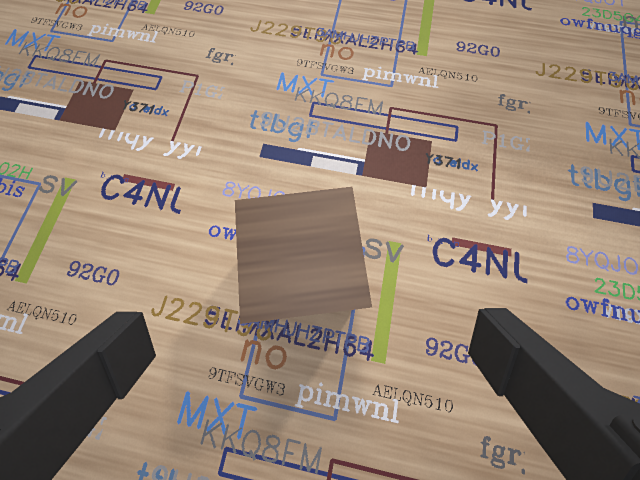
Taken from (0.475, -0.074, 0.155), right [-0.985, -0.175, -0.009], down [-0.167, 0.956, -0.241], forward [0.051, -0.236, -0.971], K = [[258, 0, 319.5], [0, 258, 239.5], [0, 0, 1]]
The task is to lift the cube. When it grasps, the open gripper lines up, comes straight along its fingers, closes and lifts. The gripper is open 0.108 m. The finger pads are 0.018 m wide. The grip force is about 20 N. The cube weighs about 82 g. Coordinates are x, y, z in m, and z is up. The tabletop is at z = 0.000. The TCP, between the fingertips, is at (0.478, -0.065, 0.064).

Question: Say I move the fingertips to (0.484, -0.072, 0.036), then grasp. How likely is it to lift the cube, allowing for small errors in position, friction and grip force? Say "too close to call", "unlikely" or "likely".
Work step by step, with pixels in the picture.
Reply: Open fingertips: (182, 307) and (423, 305)
Their height above the table: 0.036 m
Way in: clear.
The fingers overlap it by 0.016 m from their tips.
Width at the pads: 0.052 m
Once gripped, the pads press on it head-on.
Weight: about 82 g
Center of mass: (304, 261)
The pads can hold that.
Answer: likely

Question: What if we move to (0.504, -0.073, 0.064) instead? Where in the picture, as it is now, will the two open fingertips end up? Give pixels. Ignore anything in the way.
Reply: (87, 294) and (396, 291)

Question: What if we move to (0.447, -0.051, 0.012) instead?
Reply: (263, 360) and (474, 359)
